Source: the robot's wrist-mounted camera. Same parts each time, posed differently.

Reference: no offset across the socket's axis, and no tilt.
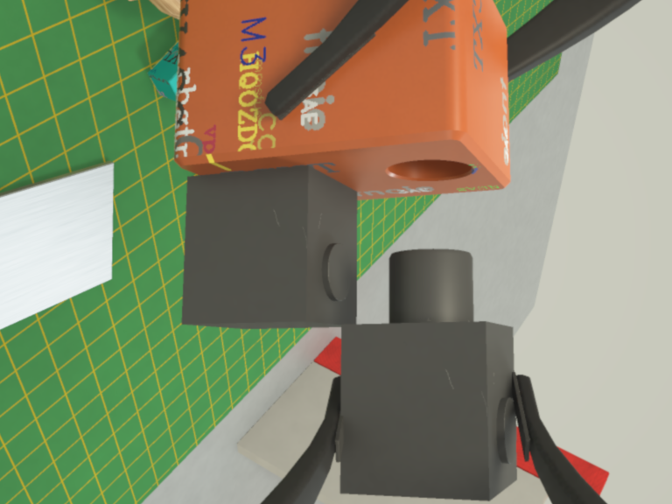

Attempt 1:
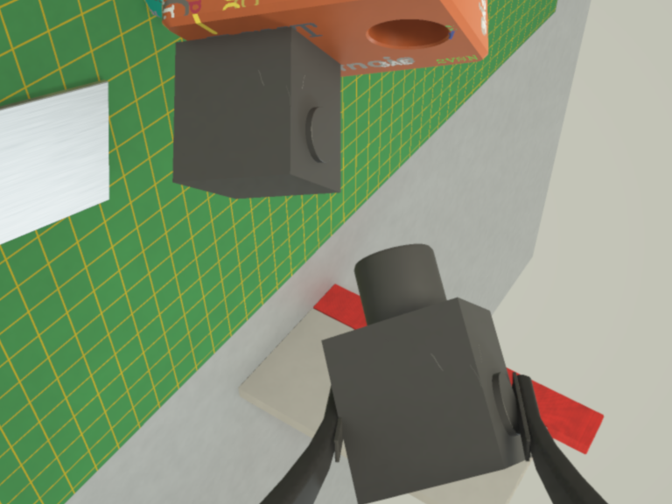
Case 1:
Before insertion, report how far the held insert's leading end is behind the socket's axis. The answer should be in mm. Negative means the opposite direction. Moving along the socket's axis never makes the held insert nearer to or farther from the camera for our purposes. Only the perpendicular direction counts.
-1.6
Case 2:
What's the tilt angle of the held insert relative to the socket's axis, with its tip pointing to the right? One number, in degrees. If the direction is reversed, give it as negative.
-14
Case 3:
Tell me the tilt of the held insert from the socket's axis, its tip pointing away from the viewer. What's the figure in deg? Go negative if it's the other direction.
11
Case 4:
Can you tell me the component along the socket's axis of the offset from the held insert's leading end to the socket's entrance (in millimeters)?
53.4

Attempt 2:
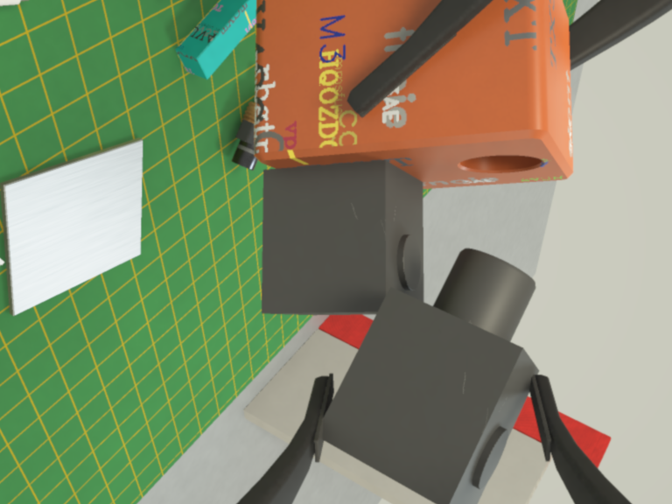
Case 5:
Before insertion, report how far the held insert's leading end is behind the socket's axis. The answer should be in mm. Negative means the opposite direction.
-5.0
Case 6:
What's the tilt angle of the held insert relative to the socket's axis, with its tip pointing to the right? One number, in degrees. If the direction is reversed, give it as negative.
26
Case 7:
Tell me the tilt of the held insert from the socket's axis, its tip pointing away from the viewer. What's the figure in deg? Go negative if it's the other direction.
8
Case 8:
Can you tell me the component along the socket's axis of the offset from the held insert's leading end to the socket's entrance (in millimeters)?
24.6

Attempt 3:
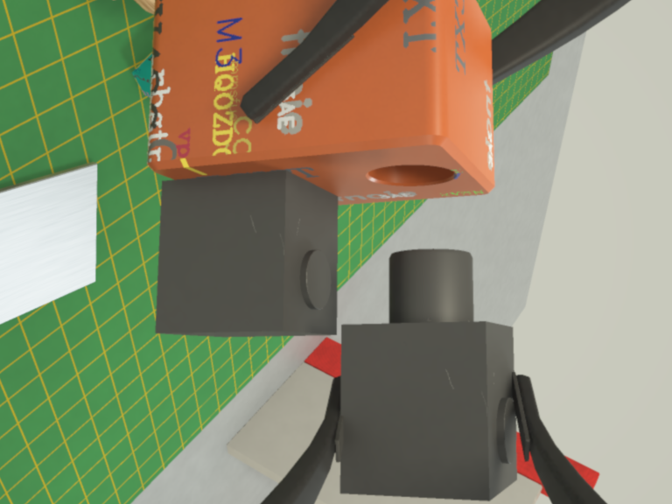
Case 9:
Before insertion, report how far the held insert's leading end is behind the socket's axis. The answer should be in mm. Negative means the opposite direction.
4.4
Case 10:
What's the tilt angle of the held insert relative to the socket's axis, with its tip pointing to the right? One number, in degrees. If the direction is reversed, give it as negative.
0
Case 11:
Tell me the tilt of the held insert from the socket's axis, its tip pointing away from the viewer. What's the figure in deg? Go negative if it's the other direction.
0
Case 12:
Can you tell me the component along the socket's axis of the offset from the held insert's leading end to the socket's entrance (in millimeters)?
17.1

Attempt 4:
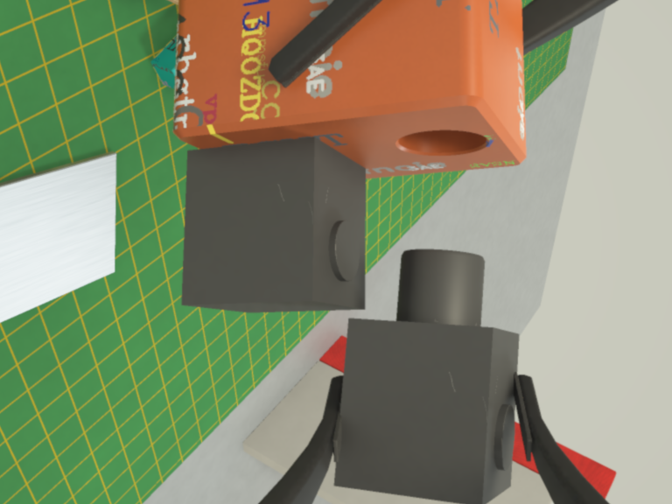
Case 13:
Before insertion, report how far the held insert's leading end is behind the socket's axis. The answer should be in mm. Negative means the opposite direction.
9.4
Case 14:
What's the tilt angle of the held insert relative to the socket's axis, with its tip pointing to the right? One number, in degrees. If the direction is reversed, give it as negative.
5
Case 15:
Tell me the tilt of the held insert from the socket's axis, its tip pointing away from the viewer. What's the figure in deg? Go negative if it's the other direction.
-1
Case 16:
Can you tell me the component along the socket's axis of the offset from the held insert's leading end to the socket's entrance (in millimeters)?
23.2

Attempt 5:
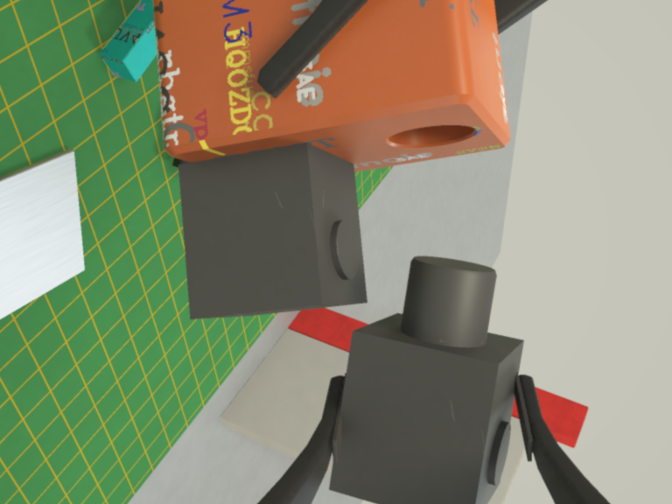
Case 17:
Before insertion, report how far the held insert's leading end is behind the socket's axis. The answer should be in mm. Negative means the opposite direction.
-1.1
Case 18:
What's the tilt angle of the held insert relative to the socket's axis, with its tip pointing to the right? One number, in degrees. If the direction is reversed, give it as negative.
15
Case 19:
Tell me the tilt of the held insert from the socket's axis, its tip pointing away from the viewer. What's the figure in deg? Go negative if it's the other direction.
-10
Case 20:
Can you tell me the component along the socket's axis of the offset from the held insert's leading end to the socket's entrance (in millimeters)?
28.6

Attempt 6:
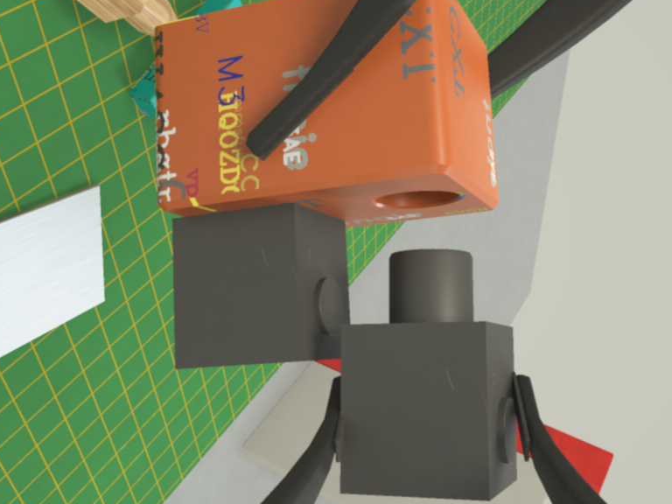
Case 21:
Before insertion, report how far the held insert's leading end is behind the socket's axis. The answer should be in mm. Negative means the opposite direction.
0.7
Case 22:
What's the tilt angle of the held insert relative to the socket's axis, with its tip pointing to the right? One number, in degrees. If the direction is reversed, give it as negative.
3
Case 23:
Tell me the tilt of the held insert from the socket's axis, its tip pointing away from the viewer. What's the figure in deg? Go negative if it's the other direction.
1
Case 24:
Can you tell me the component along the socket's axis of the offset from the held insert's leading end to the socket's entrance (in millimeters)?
12.5

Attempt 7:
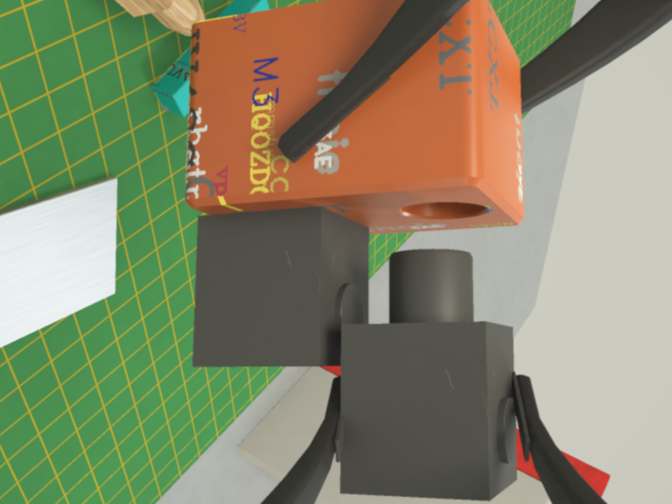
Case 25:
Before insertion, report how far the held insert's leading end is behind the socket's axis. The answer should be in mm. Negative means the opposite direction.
0.9
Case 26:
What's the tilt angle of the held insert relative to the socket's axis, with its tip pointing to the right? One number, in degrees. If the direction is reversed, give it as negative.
0
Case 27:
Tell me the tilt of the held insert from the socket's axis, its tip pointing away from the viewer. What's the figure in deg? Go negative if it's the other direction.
0
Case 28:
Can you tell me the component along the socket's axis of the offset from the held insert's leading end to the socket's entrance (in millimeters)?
9.7
